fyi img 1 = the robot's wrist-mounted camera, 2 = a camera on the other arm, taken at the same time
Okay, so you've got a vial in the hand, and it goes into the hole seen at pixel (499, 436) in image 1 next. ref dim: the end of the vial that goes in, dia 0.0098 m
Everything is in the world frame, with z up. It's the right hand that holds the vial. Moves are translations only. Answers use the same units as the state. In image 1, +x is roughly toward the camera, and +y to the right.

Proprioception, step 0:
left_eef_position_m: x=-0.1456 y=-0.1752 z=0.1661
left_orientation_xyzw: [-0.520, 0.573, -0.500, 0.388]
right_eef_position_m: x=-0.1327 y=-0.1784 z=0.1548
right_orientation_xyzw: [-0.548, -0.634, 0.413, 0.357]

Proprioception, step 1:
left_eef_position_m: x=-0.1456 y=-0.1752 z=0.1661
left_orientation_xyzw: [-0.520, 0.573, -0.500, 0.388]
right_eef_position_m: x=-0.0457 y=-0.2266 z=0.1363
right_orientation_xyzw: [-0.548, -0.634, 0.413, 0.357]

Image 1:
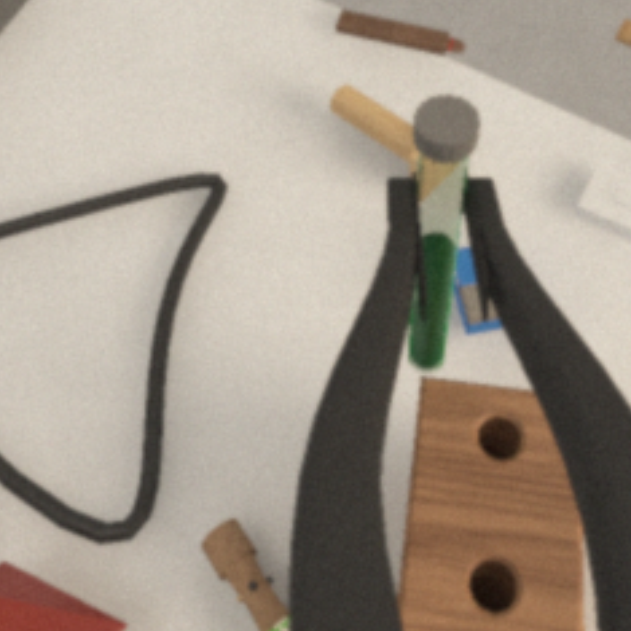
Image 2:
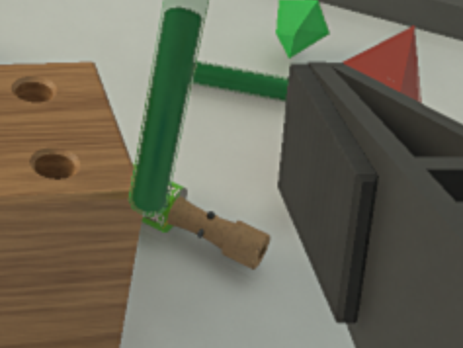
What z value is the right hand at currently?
0.1363 m
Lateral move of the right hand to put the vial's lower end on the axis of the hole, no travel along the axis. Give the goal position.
x=-0.0276 y=-0.2062 z=0.1363
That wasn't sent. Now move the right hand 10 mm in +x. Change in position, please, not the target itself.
x=0.0100 y=0.0000 z=0.0000
